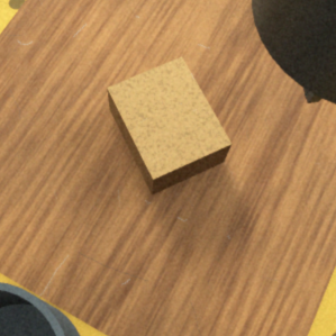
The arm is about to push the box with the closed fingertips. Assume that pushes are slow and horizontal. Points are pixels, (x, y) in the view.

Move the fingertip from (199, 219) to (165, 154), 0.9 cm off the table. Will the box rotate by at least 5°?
Yes.
